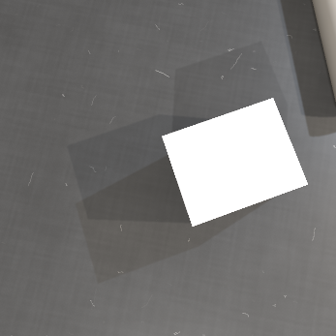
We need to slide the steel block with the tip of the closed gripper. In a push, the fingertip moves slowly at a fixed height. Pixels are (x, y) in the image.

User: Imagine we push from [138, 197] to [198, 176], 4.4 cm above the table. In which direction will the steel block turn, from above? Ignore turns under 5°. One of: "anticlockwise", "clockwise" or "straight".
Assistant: straight
